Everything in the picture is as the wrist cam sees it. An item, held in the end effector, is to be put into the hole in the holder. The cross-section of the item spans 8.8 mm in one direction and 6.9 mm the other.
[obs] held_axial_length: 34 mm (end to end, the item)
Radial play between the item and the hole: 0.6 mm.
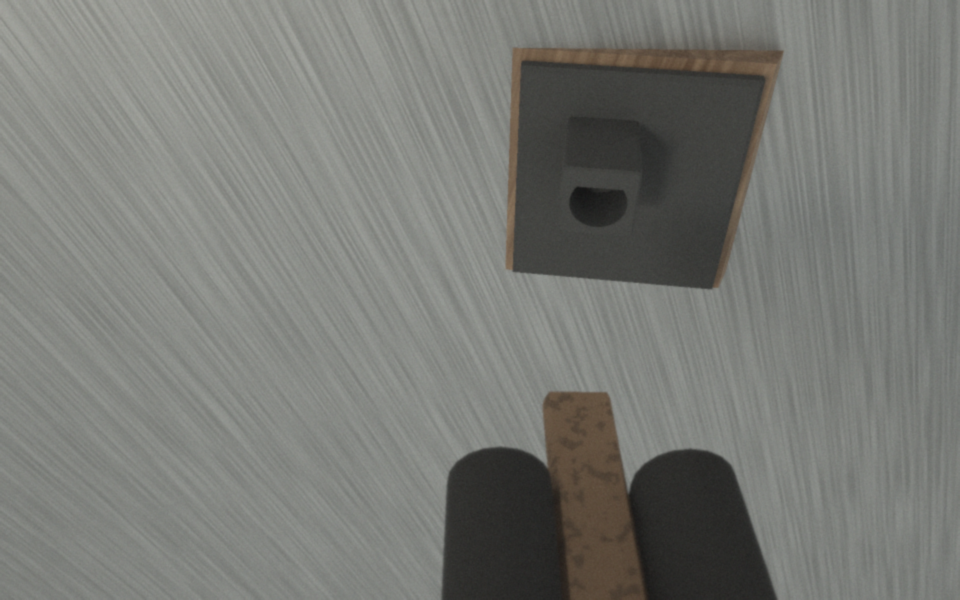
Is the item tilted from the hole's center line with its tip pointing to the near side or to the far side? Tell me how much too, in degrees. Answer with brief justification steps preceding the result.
If it were straight, the item would be seen about 48° from end-on
It's seen about 43° from end-on
Its back end leans 48 - 43 = 5° to the near side, so its tip points to the far side
=> 5° to the far side

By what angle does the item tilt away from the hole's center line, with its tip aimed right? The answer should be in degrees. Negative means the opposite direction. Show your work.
Tip at [576, 406]
20 mm back along its center line: [594, 534]
If it were straight, that would be at [568, 543]
The difference has a component of 25.0 px right
At about 9.32 px/mm, that's 25.0 / 9.32 = 2.7 mm
Its back end leans asin(2.7 / 20) = 8° that way, so its tip points left
=> -8

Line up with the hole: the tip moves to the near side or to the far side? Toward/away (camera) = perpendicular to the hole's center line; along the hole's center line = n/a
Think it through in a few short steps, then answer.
Tip at [576, 406], hole at [598, 203]
Gap along the axis ≈ 47.8 mm
Pushed straight in, it lands at [588, 197]
Its miss has a component of 5.9 px to the near side
Scale that way ≈ 4.87 px/mm
Offset = 5.9 / 4.87 = 1.2 mm
=> Far side
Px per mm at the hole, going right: 5.9
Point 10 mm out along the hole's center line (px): [596, 238]
